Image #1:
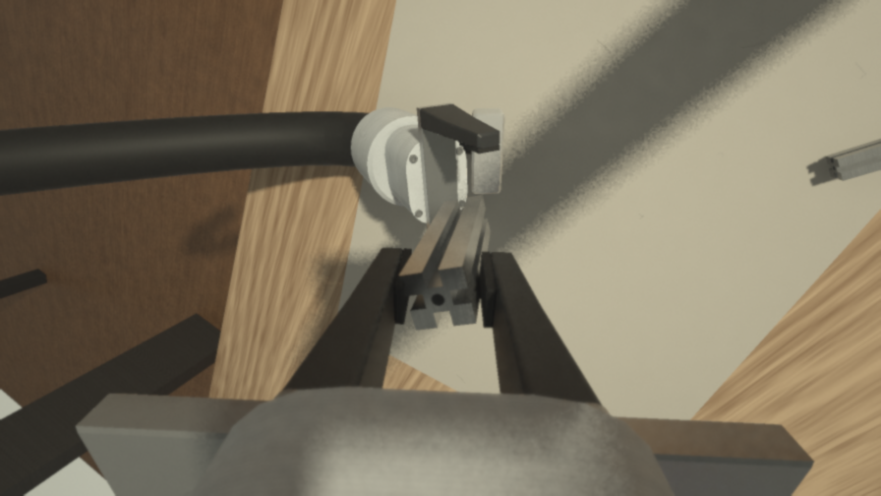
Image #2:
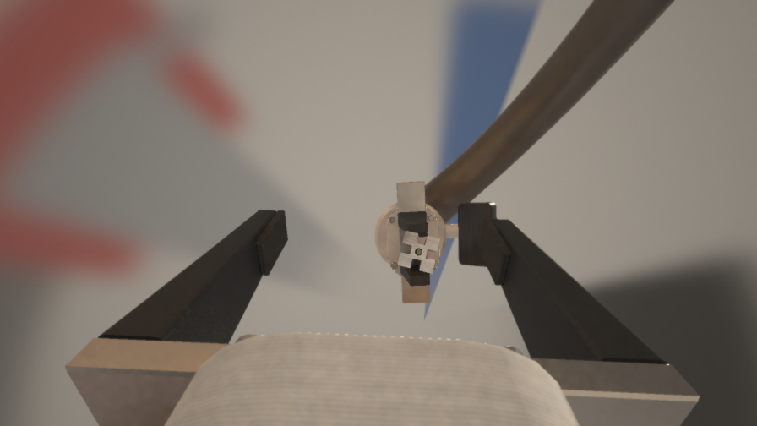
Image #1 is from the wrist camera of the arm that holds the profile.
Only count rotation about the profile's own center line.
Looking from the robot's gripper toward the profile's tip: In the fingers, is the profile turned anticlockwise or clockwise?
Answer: anticlockwise
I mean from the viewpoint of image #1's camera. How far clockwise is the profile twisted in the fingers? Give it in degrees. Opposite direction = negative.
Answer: -15.7
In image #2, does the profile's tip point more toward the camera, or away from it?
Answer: toward
